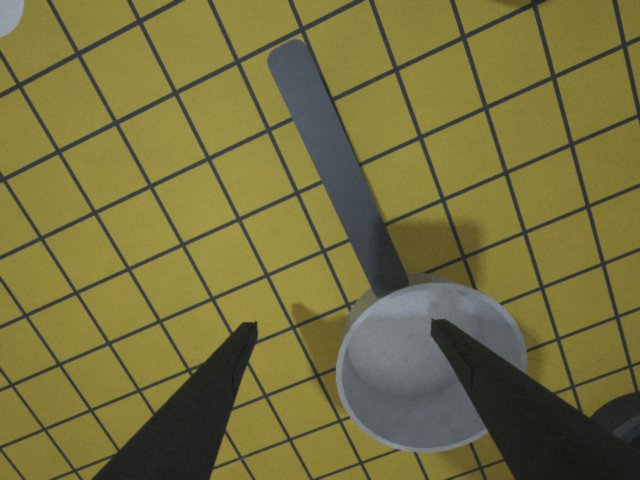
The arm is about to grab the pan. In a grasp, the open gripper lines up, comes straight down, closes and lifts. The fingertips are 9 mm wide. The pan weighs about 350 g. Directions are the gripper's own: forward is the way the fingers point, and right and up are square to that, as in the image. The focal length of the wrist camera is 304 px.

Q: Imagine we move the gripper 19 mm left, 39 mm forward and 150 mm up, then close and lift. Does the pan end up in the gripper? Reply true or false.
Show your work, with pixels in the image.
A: Open fingertips: (220, 27) and (384, 23)
Their height above the table: 29 mm
Way in: clear.
Between the pads: nothing. They close 4 mm to the side of it.
Answer: false
